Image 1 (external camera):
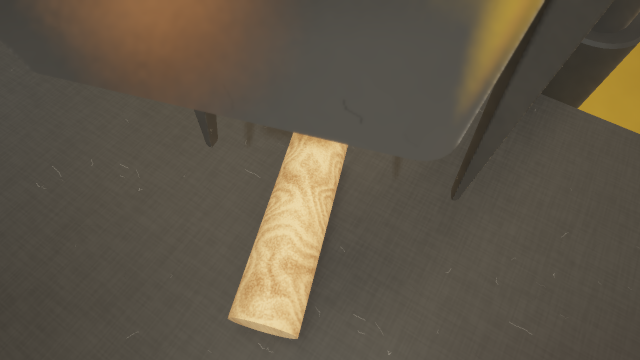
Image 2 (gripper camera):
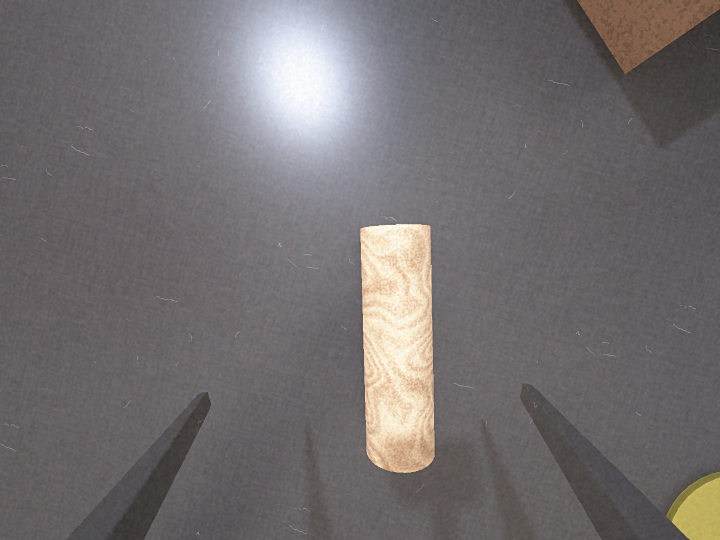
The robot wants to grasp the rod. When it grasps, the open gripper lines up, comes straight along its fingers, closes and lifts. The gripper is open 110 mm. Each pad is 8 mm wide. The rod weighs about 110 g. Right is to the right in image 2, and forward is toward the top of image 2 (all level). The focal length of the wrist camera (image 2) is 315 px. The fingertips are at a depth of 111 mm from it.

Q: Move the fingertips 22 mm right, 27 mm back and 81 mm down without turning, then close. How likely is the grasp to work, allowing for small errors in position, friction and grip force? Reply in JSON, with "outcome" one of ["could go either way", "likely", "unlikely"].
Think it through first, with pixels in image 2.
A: Open fingertips: (309, 381) and (488, 377)
Their height above the table: 17 mm
Way in: clear.
The fingers overlap it by 26 mm from their tips.
Width at the pads: 40 mm
Once gripped, the pads press on it head-on.
Weight: about 110 g
Center of mass: (397, 340)
The pads can hold that.
Answer: {"outcome": "likely"}

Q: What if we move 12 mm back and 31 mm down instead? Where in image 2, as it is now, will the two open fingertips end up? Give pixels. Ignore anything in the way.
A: (243, 393) and (485, 387)

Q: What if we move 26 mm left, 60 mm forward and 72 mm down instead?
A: (223, 239) and (414, 233)

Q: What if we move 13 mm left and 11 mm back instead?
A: (174, 427) and (484, 420)
